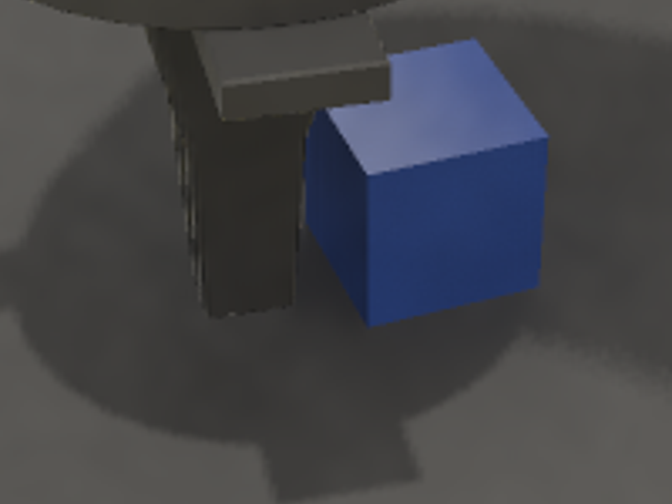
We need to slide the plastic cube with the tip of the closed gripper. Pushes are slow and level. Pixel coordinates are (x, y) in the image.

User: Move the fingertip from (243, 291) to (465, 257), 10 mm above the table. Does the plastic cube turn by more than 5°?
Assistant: Yes.
